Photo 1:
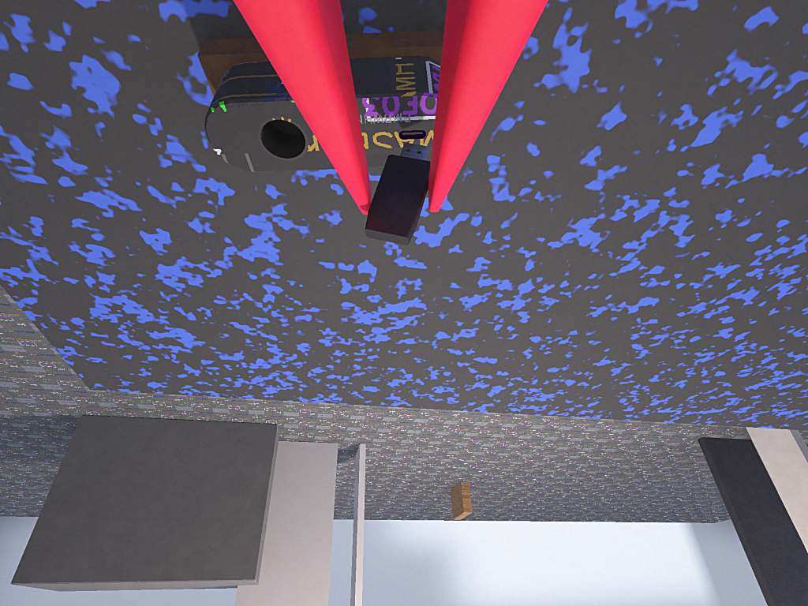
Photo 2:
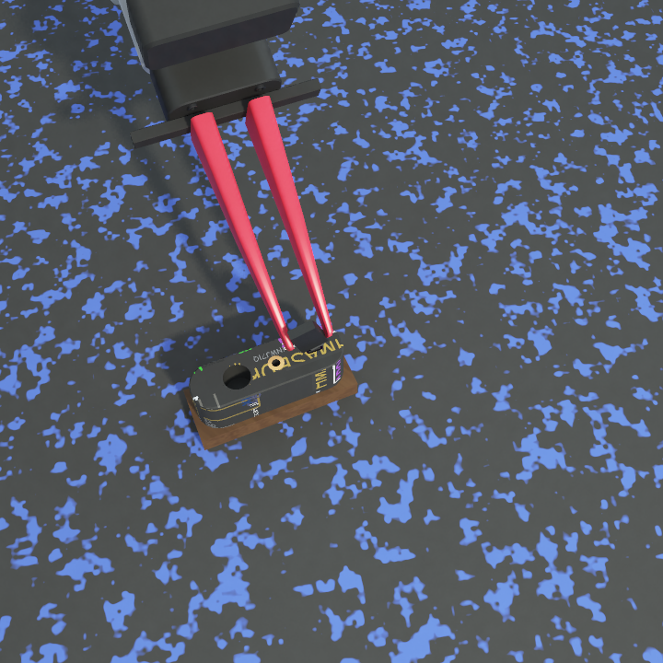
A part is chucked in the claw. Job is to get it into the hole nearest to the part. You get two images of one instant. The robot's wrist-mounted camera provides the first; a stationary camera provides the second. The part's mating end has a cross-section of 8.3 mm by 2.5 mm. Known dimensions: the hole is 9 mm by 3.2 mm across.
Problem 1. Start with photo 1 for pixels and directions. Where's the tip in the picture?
[416, 146]

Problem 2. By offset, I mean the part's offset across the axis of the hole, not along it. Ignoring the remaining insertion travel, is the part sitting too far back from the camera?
Yes.

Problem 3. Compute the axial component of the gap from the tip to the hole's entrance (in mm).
4.6 mm

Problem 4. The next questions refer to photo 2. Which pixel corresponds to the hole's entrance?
[314, 349]

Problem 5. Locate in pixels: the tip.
[317, 345]

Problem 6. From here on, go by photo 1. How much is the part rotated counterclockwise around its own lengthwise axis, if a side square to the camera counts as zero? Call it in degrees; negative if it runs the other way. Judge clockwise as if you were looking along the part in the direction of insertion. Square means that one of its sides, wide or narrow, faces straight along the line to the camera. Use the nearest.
14

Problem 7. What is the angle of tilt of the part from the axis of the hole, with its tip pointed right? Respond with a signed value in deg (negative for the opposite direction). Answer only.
17

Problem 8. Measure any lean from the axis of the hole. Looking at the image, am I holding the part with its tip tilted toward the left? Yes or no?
No

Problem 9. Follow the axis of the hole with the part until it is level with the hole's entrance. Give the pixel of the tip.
[415, 138]

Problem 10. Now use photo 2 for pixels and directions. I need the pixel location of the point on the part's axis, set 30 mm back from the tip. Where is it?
[303, 332]

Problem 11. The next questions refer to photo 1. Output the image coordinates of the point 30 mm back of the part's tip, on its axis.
[391, 222]

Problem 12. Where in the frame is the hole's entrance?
[412, 134]

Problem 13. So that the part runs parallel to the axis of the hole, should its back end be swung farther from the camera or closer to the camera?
Closer

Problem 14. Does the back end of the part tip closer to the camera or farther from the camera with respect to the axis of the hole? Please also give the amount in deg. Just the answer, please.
Farther, 12°

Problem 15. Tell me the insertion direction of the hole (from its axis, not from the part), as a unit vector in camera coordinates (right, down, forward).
[-0.03, -0.81, 0.59]

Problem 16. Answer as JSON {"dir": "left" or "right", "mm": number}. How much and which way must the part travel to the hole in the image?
{"dir": "left", "mm": 1.0}

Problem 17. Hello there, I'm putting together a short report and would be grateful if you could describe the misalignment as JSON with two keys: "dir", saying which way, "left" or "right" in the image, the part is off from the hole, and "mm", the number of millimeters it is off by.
{"dir": "right", "mm": 1.0}

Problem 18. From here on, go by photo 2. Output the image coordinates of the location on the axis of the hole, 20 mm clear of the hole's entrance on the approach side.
[313, 328]

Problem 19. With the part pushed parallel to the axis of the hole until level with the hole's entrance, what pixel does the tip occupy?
[317, 350]

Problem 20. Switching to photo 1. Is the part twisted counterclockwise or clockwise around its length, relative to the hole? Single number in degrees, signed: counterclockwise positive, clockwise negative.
0

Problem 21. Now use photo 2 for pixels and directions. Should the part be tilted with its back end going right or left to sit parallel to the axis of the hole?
Right

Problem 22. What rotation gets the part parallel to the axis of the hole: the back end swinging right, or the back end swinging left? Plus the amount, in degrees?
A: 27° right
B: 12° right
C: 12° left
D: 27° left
B
